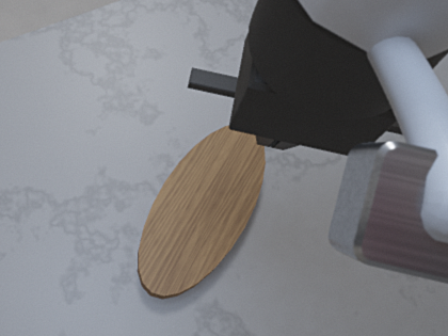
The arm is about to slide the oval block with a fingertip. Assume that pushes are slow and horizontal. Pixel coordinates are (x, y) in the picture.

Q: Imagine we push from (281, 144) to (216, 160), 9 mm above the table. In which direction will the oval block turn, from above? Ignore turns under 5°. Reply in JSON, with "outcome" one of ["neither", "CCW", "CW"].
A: {"outcome": "CCW"}
